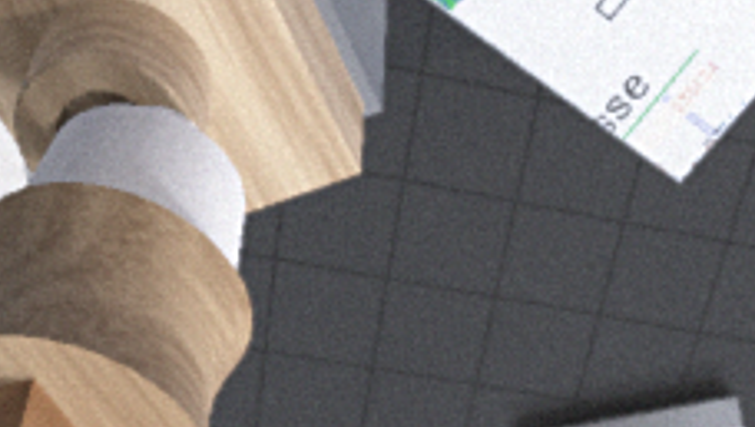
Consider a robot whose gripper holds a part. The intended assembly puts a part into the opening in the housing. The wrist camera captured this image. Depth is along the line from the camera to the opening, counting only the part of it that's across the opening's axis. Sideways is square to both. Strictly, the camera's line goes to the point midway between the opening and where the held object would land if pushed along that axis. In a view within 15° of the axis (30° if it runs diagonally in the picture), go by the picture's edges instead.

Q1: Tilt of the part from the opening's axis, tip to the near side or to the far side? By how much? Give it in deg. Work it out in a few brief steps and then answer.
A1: If it were straight, the part would be seen about 28° from end-on
It's seen about 39° from end-on
Its tail end leans 39 - 28 = 11° to the far side, so its tip points to the near side
Answer: near side, 11°
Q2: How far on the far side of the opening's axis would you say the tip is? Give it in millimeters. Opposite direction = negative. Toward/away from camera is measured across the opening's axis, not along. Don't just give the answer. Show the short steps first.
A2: Tip at [163, 142], opening at [108, 141]
Gap along the axis ≈ 1.0 mm
Pushed straight in, it lands at [164, 138]
Its miss has a component of 22.1 px to the near side
Scale that way ≈ 9.04 px/mm
Offset = 22.1 / 9.04 = 2.4 mm
Answer: -2.4
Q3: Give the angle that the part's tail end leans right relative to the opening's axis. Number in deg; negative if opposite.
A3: -3
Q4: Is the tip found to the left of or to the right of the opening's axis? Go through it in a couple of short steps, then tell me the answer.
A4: Tip at [163, 142], opening at [108, 141]
Gap along the axis ≈ 1.0 mm
Pushed straight in, it lands at [164, 138]
Its miss has a component of 53.8 px right
Scale that way ≈ 10.97 px/mm
Offset = 53.8 / 10.97 = 4.9 mm
Answer: right
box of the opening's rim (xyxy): [55, 94, 159, 187]
